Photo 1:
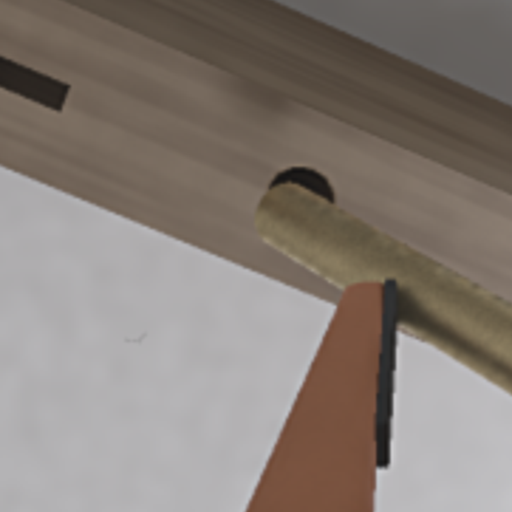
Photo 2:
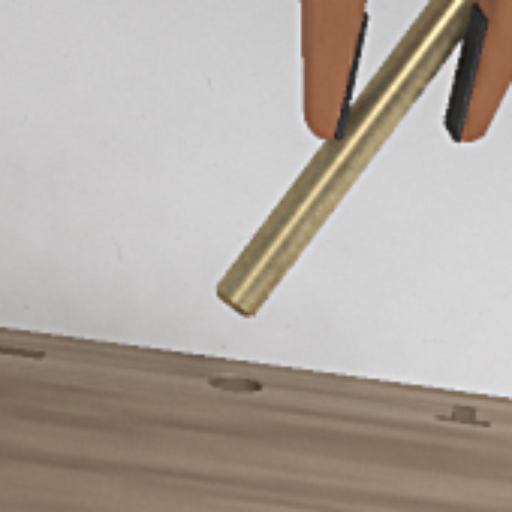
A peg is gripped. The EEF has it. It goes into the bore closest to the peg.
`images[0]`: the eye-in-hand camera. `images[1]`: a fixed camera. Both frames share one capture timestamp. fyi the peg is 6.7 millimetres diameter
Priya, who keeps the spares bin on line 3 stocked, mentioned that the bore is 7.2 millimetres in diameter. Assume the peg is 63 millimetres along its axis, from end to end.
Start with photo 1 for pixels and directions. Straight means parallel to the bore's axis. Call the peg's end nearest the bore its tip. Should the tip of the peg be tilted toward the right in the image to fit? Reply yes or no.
yes
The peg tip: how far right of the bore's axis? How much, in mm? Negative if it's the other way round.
-1.6
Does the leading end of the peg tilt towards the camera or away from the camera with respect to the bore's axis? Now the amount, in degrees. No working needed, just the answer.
away, 13 degrees
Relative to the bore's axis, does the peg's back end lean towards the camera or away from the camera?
towards
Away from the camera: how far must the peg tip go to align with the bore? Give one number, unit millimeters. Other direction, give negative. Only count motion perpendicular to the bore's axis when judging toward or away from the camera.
2.0
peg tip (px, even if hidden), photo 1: x=280, y=212
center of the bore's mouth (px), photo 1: x=300, y=199
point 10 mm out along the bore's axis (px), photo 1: x=290, y=234
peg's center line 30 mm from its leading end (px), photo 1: x=438, y=305
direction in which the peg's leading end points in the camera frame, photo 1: [-0.56, -0.28, 0.78]
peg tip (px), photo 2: x=231, y=306
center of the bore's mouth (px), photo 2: x=235, y=382
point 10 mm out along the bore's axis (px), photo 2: x=242, y=312
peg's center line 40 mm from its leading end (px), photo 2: x=409, y=68
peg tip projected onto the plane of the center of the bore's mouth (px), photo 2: x=224, y=376
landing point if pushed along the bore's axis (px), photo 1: x=290, y=178
